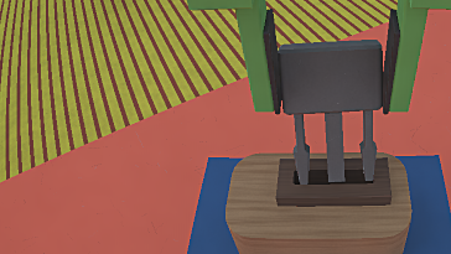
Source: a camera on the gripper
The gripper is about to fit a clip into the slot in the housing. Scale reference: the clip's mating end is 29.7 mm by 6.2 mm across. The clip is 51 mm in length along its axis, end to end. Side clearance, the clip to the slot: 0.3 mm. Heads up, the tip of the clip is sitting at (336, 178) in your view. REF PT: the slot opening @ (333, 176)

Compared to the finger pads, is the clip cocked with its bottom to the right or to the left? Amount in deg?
3° right
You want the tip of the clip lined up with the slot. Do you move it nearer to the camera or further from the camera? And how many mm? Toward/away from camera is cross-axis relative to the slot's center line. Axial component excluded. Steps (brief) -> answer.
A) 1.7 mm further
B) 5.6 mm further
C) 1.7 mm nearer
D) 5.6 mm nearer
Bottom at (336, 178), slot at (333, 176)
Gap along the axis ≈ 1.4 mm
Pushed straight in, it lands at (336, 180)
Its miss has a component of 3.6 px nearer to the camera
Scale that way ≈ 2.13 px/mm
Offset = 3.6 / 2.13 = 1.7 mm
Answer: A
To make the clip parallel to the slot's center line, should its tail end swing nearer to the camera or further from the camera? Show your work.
Bottom at (336, 178)
50 mm back along its center line: (329, 46)
If it were straight, that would be at (334, 72)
The difference has a component of 34.6 px further from the camera
At about 1.97 px/mm, that's 34.6 / 1.97 = 17.6 mm
Its tail end leans asin(17.6 / 50) = 21° that way, so its bottom points nearer to the camera
Answer: nearer
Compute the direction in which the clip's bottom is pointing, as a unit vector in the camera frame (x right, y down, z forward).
[0.05, 0.93, 0.36]
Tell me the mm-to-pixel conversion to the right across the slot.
2.7
